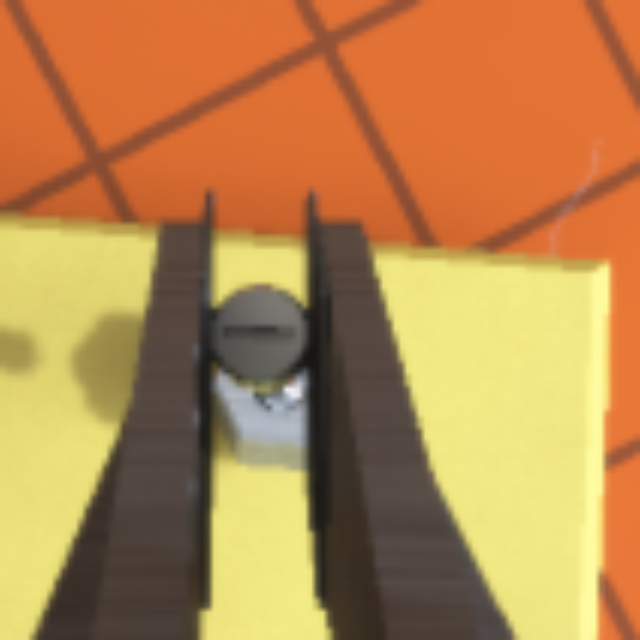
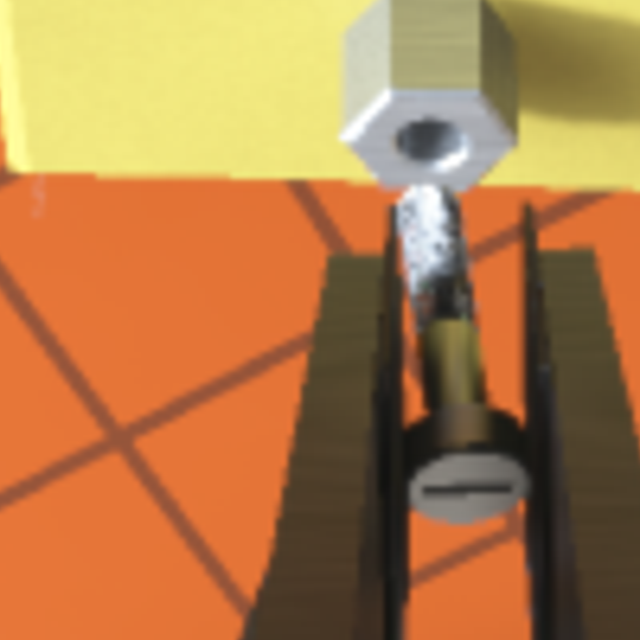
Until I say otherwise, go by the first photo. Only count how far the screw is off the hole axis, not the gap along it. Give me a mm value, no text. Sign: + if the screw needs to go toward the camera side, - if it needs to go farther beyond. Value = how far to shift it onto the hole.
-1.9

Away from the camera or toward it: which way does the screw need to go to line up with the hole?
away

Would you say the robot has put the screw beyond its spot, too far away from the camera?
No

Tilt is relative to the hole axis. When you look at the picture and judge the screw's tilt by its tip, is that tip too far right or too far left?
The tip is too far right.

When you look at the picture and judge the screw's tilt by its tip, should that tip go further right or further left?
The tip should go further left.

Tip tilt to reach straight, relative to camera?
6° toward the camera.
